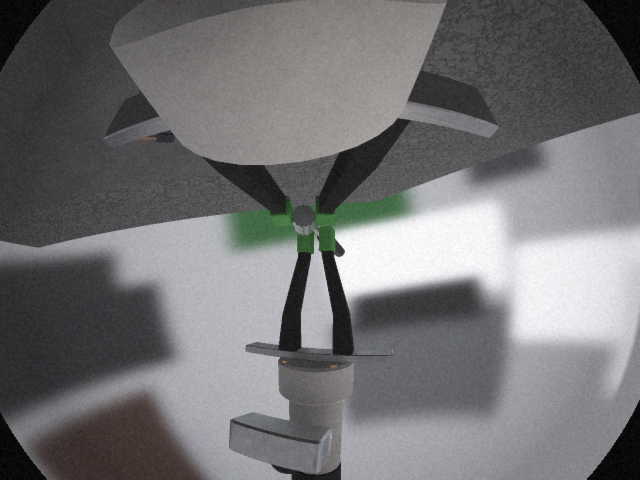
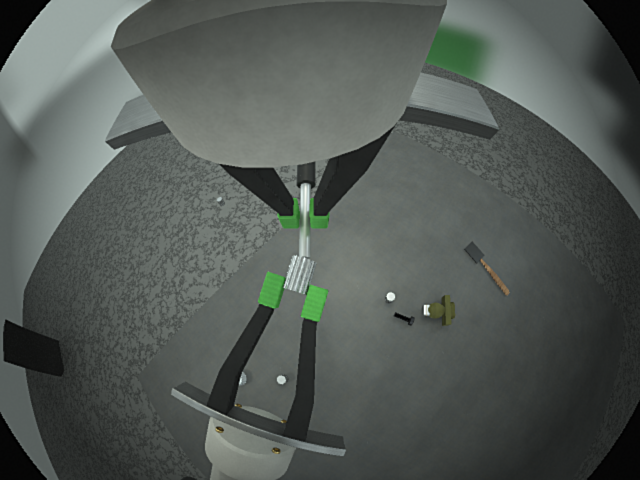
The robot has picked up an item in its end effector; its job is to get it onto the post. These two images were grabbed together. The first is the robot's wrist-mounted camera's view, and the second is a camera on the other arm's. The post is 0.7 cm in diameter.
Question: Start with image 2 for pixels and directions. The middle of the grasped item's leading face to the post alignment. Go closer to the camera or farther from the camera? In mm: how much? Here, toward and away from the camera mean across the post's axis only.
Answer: Farther, 5.4 mm
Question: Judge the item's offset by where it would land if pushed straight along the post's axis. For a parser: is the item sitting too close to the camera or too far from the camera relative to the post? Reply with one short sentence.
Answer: It is too close to the camera.
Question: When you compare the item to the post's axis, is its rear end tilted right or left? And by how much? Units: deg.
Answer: Left, 16 deg
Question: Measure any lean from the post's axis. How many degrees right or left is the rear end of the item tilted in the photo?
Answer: 16° left.
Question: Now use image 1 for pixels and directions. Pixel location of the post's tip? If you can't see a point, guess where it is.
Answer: [306, 218]
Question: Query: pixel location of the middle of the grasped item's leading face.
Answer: [304, 225]
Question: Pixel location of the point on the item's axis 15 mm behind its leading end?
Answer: [303, 217]
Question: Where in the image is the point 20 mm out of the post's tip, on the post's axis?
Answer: [296, 208]
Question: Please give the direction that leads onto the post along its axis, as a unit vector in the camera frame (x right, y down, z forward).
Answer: [0.28, 0.22, 0.93]
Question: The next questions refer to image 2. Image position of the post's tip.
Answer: [304, 257]
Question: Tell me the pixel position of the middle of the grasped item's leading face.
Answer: [304, 259]
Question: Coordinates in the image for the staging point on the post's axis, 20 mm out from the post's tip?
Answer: [304, 290]
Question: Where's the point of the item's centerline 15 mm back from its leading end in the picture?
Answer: [297, 284]
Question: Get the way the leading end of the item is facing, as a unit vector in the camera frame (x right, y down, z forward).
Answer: [0.28, -0.93, 0.25]
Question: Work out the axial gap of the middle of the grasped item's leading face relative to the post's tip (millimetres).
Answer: 2.2 mm
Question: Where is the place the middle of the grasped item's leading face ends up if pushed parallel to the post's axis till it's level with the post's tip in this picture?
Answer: [304, 256]
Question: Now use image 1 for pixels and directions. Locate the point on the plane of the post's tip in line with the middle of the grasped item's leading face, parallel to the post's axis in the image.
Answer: [305, 226]
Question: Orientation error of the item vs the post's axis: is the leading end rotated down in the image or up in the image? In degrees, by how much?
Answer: 0 deg
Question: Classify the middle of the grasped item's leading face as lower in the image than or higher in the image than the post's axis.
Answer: Lower
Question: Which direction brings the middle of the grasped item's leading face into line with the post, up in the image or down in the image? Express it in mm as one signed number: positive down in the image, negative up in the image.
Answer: -5.4
